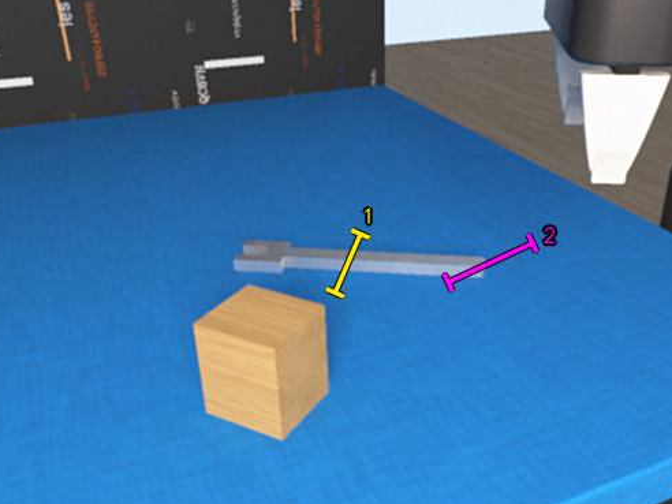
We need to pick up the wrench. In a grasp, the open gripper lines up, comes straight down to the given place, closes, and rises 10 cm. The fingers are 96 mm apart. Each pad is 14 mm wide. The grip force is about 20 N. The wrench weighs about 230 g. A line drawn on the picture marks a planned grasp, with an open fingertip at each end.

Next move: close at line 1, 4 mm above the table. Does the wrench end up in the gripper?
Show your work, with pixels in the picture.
Open fingertips: (335, 292) and (360, 234)
Way in: clear.
The fingers overlap it by 5 mm from their tips.
Width at the pads: 15 mm
Once gripped, the pads press on it head-on.
Weight: about 230 g
Center of mass: (349, 260), 1 mm horizontally from the middle of where it's gripped
The pads can hold that.
Answer: Yes
